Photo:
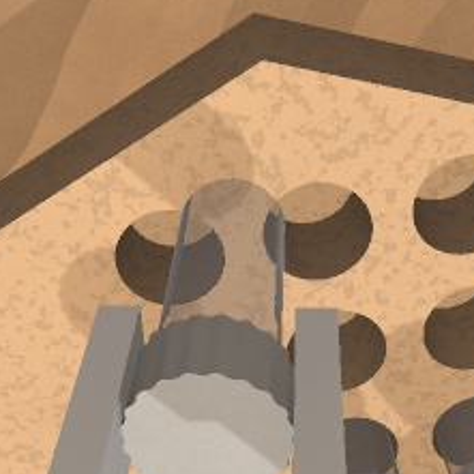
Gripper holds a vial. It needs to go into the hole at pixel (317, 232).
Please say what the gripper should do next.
Tilt the vial's rear end 6 degrees to the right and 3 degrees nearer to the camera, pivoting on its leading end. Shift the vial 15.9 mm to the right and 9.8 mm further from the camera. Then guide it straight in.
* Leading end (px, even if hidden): (233, 222)
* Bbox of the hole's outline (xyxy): [262, 182, 372, 280]
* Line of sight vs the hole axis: 29 degrees
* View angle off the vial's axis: 31 degrees
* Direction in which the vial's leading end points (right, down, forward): [0.03, -0.61, 0.79]
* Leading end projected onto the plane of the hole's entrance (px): (232, 201)
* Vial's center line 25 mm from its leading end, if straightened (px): (237, 292)
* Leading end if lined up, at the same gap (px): (322, 254)
